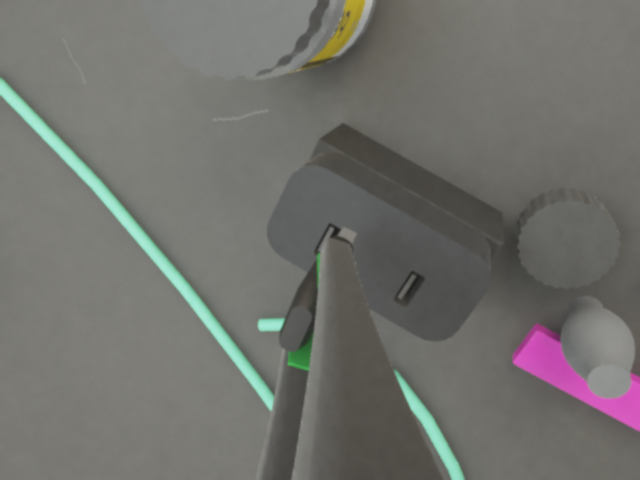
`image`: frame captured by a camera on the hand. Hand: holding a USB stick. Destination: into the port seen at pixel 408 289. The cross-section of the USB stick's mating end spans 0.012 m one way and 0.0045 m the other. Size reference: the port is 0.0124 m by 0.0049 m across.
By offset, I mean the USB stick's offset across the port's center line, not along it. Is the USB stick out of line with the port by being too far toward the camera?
Yes

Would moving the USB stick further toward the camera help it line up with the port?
No

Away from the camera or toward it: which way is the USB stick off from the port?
toward

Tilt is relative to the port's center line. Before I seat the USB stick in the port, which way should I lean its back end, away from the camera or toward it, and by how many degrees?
Toward the camera, by 2 degrees.

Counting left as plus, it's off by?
23 mm

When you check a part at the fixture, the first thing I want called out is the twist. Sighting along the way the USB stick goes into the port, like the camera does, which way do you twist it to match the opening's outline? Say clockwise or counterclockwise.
clockwise

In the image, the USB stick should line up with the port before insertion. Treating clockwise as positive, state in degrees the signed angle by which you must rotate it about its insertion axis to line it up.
+4°

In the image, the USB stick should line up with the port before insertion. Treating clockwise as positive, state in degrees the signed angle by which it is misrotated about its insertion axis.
-4°
